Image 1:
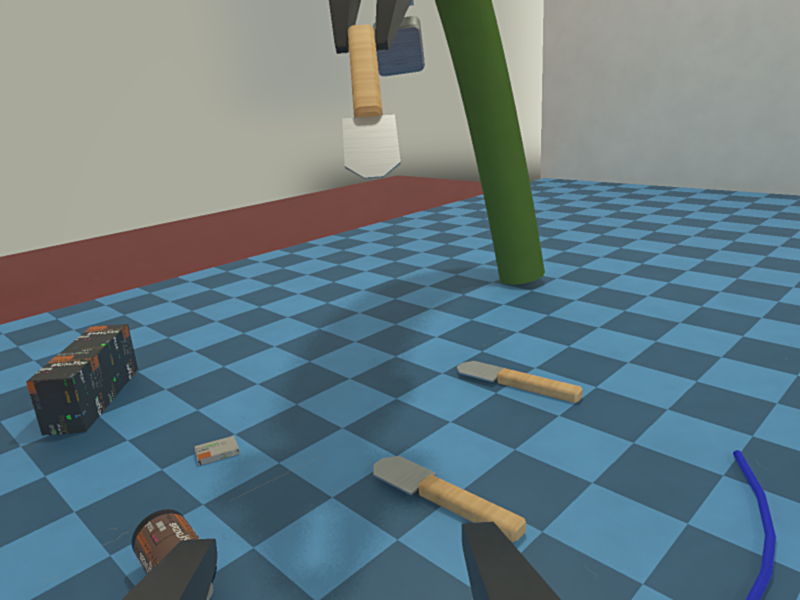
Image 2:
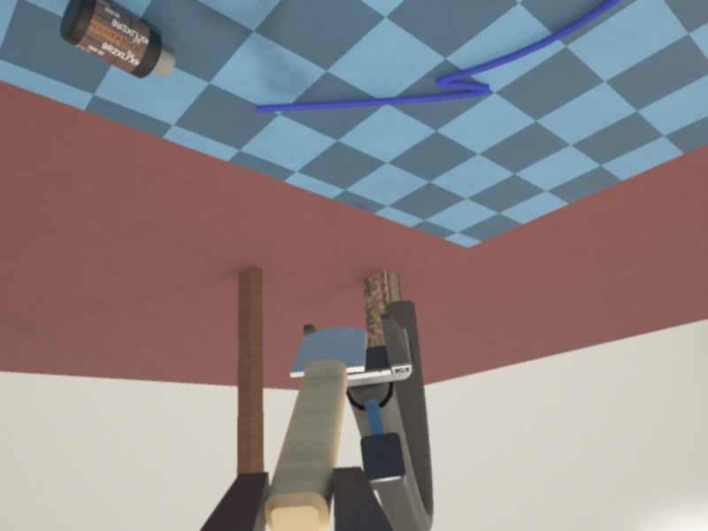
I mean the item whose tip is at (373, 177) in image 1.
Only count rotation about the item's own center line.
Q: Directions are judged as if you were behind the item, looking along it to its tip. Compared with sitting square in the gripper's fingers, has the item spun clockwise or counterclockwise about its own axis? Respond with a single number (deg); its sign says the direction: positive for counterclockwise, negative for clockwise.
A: 5

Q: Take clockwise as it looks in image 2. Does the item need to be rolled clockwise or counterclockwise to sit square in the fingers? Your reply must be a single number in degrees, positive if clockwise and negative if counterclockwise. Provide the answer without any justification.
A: 5

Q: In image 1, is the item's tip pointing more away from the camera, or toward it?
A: toward

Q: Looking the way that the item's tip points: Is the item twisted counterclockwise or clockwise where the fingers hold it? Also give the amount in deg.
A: 5° counterclockwise
